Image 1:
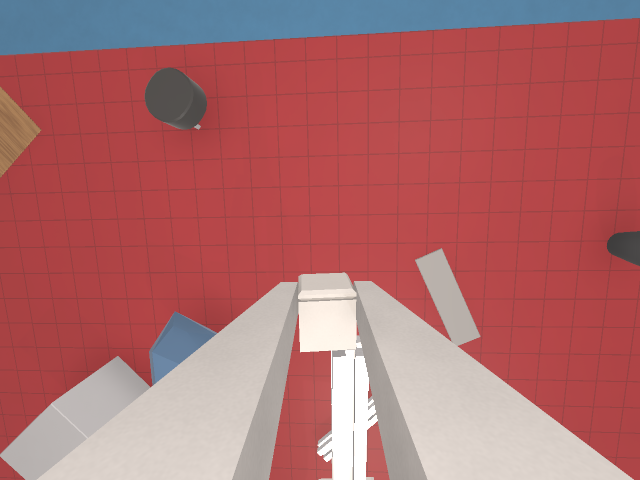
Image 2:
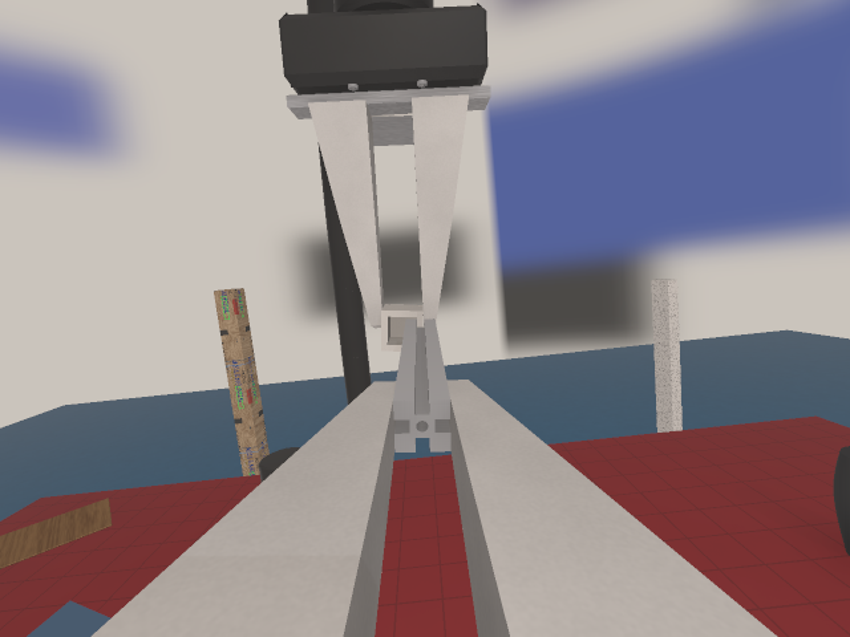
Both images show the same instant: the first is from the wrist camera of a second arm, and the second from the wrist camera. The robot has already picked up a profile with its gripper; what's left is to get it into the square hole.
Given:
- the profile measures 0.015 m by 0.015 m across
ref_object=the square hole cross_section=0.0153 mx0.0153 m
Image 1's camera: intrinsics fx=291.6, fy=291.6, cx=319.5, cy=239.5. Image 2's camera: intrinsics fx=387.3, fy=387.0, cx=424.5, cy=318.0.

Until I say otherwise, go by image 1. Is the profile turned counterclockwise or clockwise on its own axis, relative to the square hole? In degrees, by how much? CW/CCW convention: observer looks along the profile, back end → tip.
2° counterclockwise
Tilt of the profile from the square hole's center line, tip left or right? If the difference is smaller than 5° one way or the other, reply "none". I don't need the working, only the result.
none
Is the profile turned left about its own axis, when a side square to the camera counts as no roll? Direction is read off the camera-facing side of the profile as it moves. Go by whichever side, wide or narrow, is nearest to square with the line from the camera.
no
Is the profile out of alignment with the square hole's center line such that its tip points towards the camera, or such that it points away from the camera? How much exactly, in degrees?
2° towards
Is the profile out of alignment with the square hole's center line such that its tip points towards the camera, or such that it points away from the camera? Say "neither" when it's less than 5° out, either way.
neither
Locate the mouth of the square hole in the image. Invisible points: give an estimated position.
(325, 335)
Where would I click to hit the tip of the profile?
(348, 345)
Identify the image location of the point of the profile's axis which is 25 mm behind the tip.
(348, 393)
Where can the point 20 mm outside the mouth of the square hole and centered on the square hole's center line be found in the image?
(326, 376)
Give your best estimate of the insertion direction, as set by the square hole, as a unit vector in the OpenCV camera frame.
[-0.02, -0.98, -0.20]
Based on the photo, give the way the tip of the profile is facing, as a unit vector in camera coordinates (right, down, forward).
[-0.02, -0.97, -0.24]
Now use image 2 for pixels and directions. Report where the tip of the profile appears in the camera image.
(420, 333)
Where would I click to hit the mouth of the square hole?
(402, 331)
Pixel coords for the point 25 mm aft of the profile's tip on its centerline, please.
(420, 346)
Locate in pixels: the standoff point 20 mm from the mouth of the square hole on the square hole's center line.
(400, 339)
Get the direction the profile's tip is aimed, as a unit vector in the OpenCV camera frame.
[-0.01, -0.21, 0.98]
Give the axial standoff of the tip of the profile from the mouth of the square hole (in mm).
5.0
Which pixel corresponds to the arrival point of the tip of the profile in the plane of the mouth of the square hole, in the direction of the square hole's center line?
(420, 331)
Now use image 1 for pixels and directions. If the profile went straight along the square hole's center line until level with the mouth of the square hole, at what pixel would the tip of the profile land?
(348, 335)
